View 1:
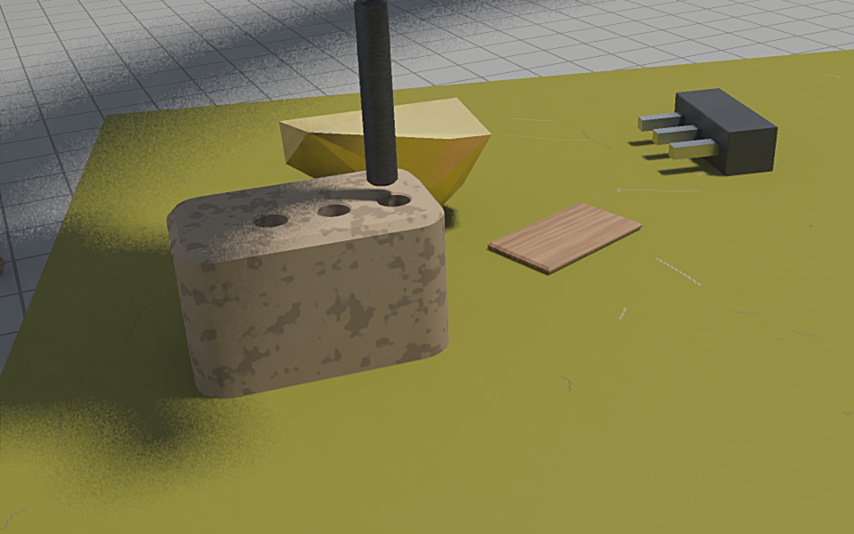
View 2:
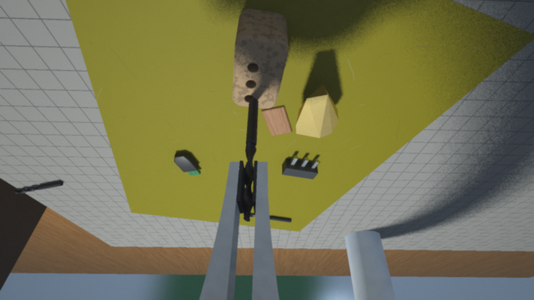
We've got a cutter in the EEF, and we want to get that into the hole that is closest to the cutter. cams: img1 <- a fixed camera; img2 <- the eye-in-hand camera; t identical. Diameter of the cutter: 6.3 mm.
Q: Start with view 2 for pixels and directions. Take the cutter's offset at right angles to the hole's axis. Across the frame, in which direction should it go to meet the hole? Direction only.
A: left

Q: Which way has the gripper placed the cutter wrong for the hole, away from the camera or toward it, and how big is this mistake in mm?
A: Toward the camera, 1.2 mm.

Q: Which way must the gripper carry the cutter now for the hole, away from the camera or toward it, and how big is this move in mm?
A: Away from the camera, 1.2 mm.

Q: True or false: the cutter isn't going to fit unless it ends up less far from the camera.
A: False
